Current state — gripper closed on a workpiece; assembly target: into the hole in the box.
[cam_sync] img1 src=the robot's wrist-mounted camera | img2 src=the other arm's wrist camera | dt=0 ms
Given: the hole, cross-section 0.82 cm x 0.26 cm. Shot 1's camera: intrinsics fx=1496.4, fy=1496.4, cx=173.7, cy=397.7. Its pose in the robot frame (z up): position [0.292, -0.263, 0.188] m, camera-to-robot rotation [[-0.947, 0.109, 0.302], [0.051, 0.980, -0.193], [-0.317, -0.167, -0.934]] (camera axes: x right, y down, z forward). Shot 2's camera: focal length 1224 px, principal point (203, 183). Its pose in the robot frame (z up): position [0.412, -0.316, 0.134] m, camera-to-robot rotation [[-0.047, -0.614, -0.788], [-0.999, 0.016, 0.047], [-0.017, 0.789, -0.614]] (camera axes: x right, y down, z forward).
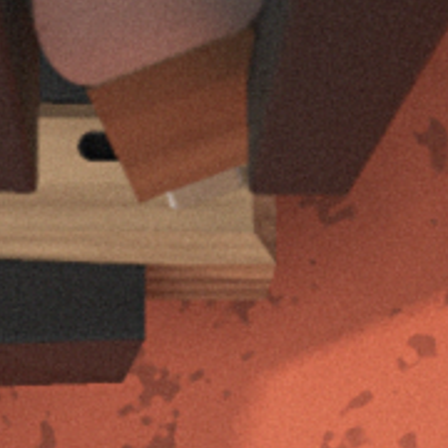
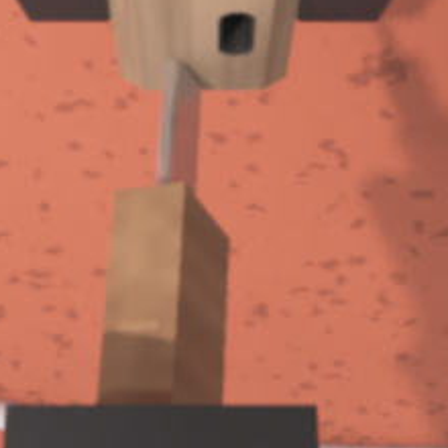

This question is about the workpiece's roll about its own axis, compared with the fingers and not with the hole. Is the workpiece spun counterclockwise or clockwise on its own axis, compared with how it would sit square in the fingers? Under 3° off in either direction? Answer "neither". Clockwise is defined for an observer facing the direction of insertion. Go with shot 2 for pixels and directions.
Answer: counterclockwise
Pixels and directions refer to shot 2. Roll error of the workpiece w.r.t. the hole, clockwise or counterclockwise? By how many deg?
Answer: counterclockwise, 19°
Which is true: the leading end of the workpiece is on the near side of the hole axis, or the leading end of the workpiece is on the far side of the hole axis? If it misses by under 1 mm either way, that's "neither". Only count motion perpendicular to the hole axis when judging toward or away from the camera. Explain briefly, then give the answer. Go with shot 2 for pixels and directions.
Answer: Shot 2: tip at (183, 77), hole at (236, 34)
Shot 1: tip at (206, 191), hole at (123, 146)
Let g be the gap along the axis, d the offset away from shot 2's camera, and s the offset to the right in shot 2
s ≈ -4.7 mm
In shot 2 it looks 3.8 mm out along the axis: 0.91 g + 0.42 d + 0.01 s = 3.8
In shot 1 it looks 7.7 mm across the axis (right is positive): 1.0 d + 0.03 s = 7.7
Solving: g = 0.6 mm, d = 7.8 mm
Answer: far side
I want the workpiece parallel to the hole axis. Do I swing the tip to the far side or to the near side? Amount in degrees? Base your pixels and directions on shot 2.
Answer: near side, 7°
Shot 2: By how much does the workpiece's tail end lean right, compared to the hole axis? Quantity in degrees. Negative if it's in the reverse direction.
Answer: -3
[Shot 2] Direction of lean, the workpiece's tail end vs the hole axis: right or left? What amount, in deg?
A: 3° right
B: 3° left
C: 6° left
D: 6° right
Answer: B
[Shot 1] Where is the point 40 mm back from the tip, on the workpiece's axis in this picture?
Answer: (156, 26)
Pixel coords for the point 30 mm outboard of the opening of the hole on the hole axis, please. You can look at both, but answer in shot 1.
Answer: (118, 4)
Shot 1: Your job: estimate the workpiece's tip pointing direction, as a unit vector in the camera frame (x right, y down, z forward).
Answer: [0.11, 0.15, 0.98]
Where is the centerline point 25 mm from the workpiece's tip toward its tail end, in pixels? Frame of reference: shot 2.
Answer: (166, 338)
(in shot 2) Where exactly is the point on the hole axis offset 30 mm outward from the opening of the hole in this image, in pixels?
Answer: (239, 385)
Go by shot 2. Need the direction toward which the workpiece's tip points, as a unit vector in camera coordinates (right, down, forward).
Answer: [0.05, -0.90, 0.43]
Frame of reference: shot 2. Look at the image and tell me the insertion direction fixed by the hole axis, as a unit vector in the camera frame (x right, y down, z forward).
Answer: [0.00, -0.95, 0.31]
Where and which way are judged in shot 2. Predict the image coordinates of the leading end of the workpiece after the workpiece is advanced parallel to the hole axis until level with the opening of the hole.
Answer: (183, 71)
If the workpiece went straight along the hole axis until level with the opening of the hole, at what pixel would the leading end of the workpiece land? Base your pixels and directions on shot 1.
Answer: (205, 193)
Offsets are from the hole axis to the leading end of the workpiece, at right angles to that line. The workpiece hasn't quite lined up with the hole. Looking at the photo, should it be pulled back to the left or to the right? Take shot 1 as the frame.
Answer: It should be pulled back to the left.
